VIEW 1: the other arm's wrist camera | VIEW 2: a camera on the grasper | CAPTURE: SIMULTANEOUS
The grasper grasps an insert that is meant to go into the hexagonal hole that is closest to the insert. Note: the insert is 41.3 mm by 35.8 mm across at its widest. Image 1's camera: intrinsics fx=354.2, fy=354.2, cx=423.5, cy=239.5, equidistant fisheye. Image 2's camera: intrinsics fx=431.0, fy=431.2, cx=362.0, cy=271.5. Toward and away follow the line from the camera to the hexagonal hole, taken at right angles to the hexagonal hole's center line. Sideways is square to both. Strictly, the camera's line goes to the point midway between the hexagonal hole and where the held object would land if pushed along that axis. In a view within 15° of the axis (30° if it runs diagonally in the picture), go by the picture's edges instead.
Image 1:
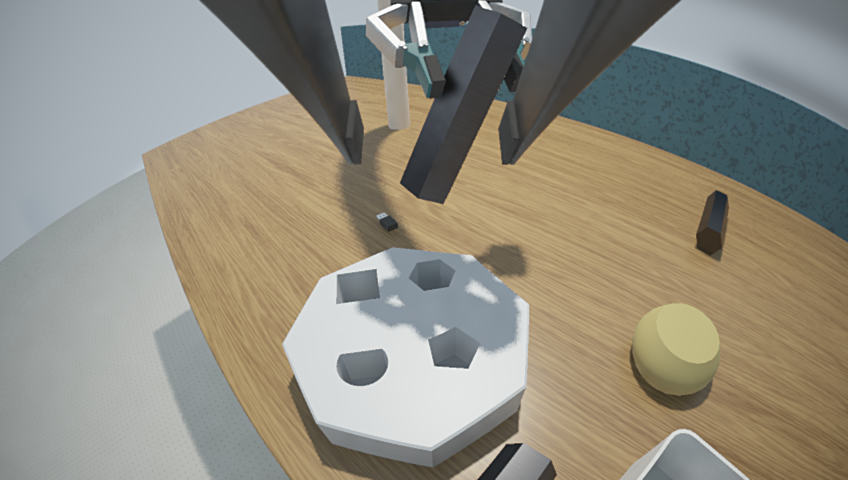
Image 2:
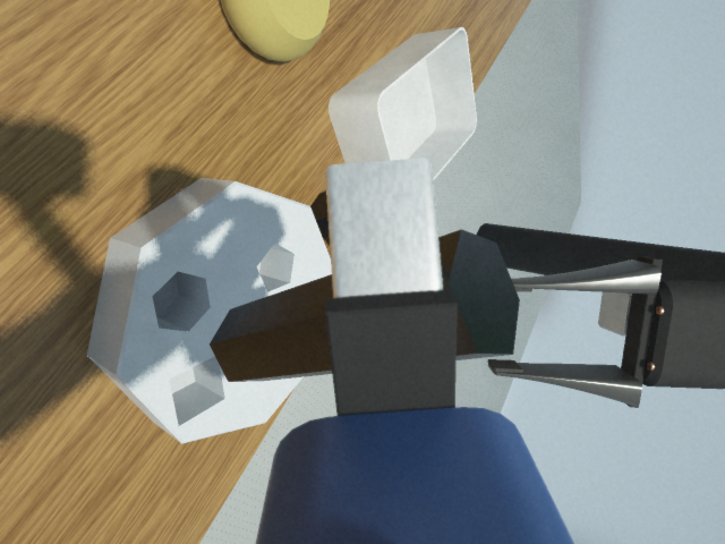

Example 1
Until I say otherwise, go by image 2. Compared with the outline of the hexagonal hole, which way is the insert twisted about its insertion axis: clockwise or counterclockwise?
It's twisted counterclockwise.

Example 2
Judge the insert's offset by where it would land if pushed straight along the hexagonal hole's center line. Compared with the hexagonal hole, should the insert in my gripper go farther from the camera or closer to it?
It should go farther from the camera.

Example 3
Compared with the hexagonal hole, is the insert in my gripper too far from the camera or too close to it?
It's too close to the camera.

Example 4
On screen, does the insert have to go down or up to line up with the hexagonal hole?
Up

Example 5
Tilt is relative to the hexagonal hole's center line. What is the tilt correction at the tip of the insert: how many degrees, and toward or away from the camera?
18° toward the camera

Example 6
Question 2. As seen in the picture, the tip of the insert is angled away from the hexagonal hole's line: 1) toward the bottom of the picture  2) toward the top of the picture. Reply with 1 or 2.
1

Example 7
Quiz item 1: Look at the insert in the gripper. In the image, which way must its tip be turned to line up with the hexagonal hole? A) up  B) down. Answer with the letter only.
A
